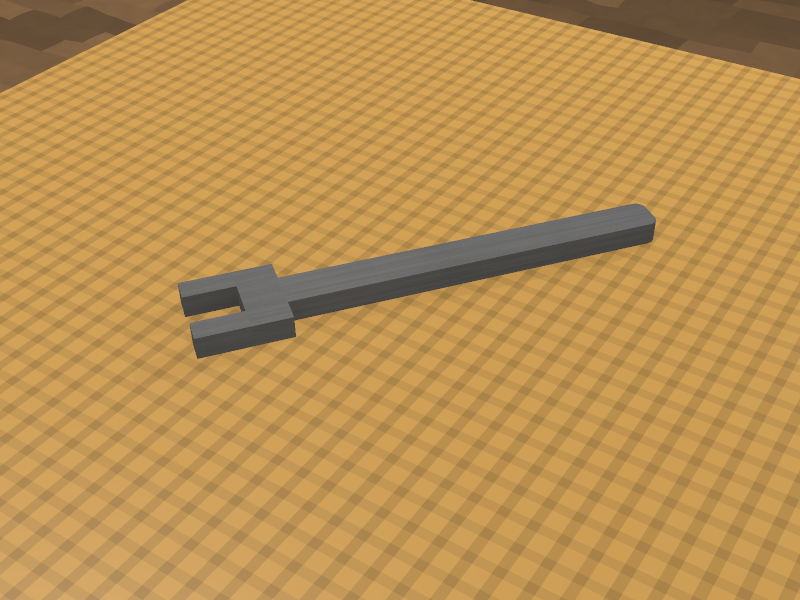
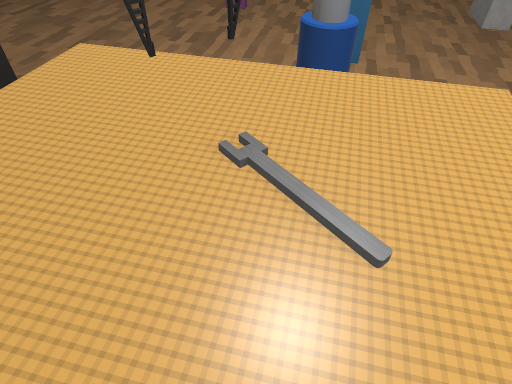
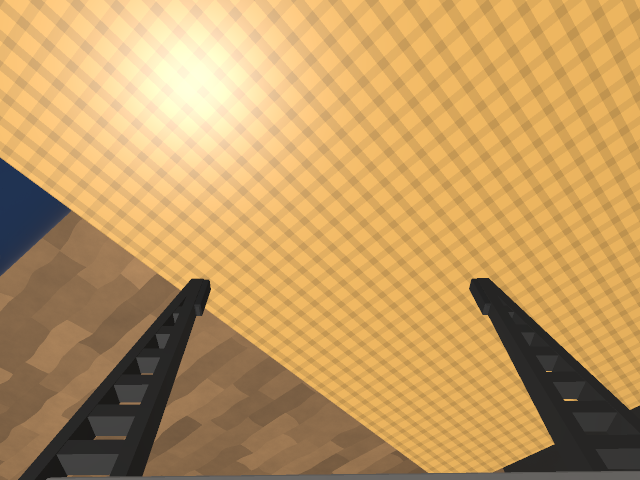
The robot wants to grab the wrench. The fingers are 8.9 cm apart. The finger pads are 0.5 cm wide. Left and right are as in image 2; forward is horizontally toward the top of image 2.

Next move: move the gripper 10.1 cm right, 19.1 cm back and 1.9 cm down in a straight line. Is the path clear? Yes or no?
Yes
